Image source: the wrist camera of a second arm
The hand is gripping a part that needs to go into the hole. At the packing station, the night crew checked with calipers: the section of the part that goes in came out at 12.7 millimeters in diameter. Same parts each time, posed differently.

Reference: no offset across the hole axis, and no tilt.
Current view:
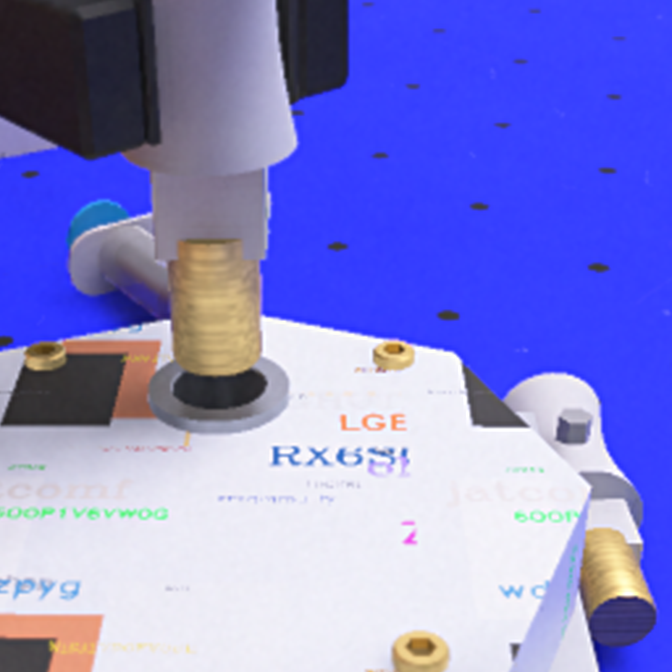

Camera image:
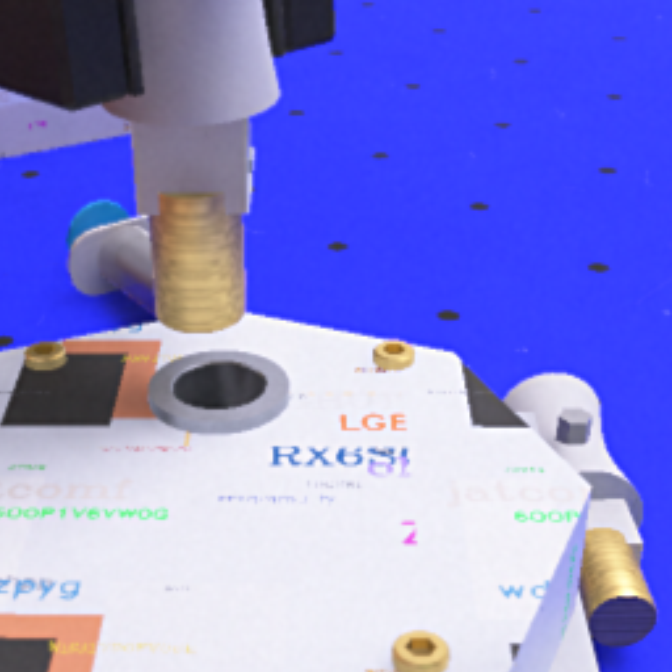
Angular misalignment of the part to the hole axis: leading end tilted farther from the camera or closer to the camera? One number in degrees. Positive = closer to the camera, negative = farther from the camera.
0
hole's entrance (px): [218, 384]
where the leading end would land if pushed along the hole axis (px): [204, 380]
